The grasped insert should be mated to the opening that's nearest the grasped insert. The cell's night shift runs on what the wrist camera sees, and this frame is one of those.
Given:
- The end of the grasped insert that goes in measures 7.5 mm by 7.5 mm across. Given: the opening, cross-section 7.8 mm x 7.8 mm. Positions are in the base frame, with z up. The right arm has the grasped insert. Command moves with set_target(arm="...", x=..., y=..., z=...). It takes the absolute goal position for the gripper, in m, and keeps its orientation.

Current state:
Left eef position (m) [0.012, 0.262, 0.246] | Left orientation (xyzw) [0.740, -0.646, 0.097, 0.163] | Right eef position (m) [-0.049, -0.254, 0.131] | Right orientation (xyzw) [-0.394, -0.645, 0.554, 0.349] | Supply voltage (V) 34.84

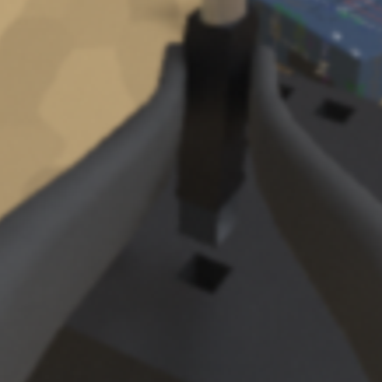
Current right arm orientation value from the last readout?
[-0.394, -0.645, 0.554, 0.349]
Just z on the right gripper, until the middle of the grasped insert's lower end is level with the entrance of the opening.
set_target(arm="right", x=-0.049, y=-0.254, z=0.121)
